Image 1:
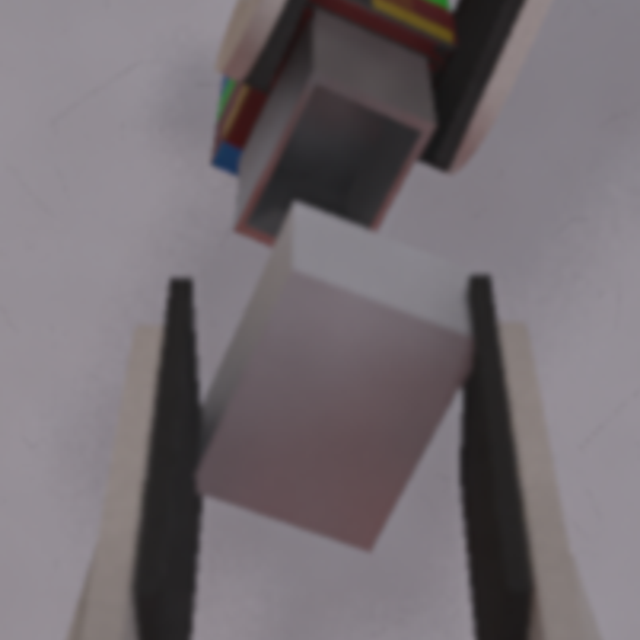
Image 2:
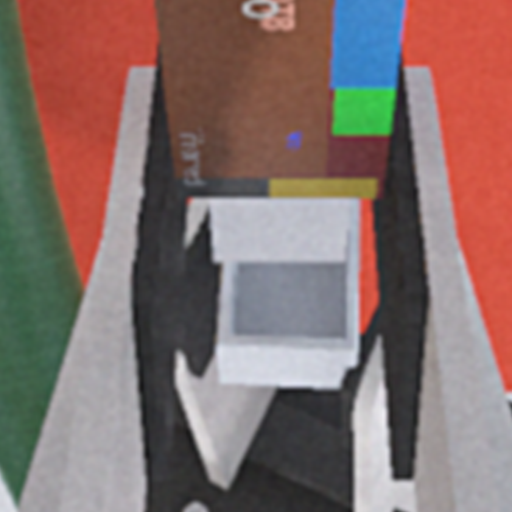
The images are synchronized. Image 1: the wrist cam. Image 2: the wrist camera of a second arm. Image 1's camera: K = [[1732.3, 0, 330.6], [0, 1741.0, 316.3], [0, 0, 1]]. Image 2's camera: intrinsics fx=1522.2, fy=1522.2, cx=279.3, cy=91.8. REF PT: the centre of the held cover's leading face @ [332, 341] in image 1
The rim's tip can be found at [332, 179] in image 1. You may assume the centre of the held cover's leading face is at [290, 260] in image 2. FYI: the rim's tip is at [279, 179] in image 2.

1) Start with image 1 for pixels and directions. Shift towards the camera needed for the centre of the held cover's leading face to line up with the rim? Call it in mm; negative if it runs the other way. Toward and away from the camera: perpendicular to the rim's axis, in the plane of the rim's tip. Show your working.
Image 1: leading end at [332, 341], rim at [332, 179]
Image 2: leading end at [290, 260], rim at [279, 179]
Let g be the gap along the axis, d the offset away from image 1's camera, and s the offset to the right in image 1
s ≈ -0.2 mm
In image 1 it looks 14.0 mm out along the axis: 0.42 g + 0.91 d = 14.0
In image 2 it looks 9.8 mm out along the axis: 0.47 g - 0.79 d + 0.39 s = 9.8
Solving: g = 26.4 mm, d = 3.2 mm
Final answer: 3.2
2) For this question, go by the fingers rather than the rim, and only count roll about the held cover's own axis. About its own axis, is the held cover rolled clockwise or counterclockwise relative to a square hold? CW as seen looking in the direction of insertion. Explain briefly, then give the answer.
Across its leading end, its midline runs from [244, 308] to [418, 373]
Square in the fingers, that would run from [238, 342] to [427, 340]
So it's rolled about 24° clockwise
Final answer: Clockwise
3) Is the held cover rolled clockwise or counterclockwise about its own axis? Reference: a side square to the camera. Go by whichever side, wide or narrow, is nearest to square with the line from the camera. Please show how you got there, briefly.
Across its leading end, its midline runs from [244, 308] to [418, 373]
Square to the camera, that would run from [238, 342] to [427, 340]
So it's rolled about 24° clockwise
Final answer: Clockwise
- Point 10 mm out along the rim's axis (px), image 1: [333, 223]
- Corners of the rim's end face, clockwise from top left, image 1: [313, 70], [435, 125], [350, 281], [232, 231]
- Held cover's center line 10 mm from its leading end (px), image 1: [333, 402]
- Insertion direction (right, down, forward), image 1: [0.00, -0.49, 0.87]
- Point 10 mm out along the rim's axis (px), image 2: [279, 222]
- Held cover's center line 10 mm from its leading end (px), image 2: [290, 294]
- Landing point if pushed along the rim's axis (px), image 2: [292, 153]
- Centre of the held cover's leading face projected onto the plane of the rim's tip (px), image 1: [331, 209]
